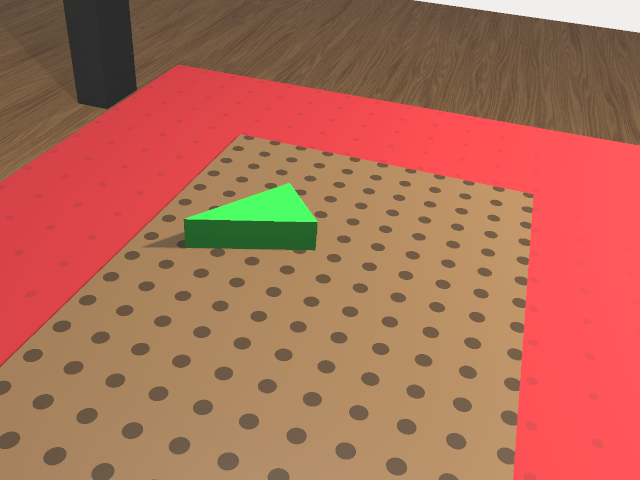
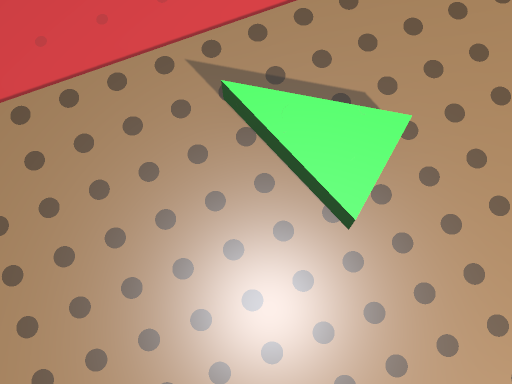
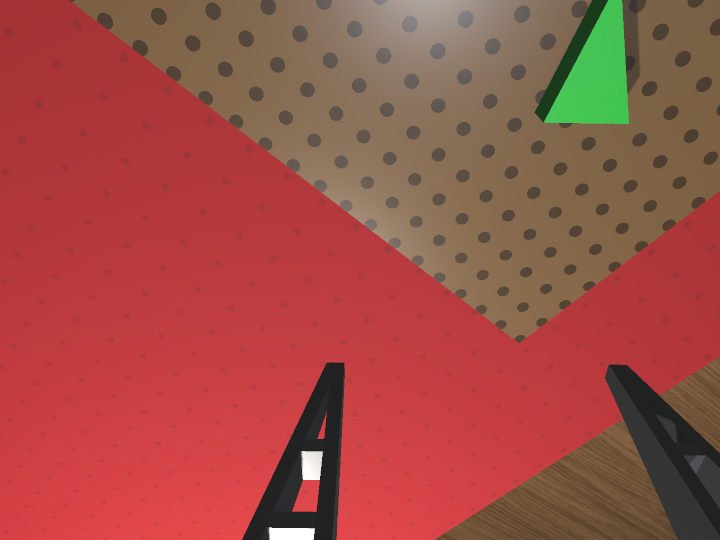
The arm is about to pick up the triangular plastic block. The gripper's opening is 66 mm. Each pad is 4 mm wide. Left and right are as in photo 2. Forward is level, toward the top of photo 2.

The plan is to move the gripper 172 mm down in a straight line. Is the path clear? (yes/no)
yes
